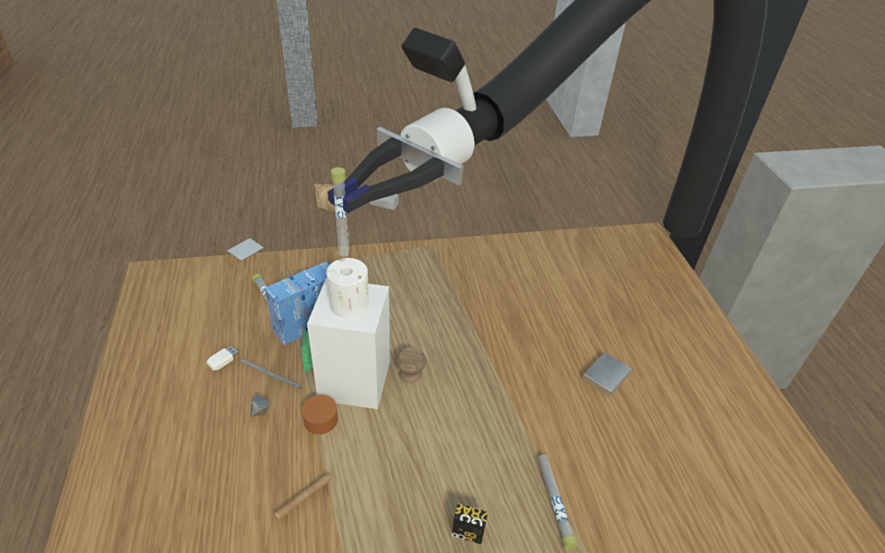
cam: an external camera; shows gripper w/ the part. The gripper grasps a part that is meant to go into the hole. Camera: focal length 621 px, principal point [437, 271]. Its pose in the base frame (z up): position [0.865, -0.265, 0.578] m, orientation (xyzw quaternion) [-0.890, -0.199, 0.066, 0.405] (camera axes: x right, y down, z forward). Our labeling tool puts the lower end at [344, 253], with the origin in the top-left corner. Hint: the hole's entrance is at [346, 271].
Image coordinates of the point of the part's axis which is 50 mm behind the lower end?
[341, 212]

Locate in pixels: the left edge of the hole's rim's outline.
[339, 271]

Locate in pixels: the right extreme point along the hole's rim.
[352, 270]

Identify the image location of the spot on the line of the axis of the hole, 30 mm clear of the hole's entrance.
[344, 247]

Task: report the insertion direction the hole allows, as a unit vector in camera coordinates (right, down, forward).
[-0.04, 0.75, 0.66]

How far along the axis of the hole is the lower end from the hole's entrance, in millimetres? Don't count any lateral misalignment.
10.1 mm

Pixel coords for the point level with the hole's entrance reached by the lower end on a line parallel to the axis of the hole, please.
[344, 261]

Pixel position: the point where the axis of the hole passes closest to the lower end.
[345, 263]

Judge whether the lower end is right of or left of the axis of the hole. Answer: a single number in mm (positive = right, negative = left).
-0.8

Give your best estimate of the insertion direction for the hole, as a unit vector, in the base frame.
[0.00, 0.00, -1.00]

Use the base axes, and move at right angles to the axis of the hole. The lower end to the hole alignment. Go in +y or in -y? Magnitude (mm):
-y, 11.6 mm

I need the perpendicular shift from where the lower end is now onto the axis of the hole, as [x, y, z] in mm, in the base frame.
[8.6, -11.6, 0.0]

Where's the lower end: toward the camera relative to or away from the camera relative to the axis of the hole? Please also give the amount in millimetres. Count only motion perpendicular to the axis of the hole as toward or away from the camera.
away, 14.4 mm

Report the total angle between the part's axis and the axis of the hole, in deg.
0 deg
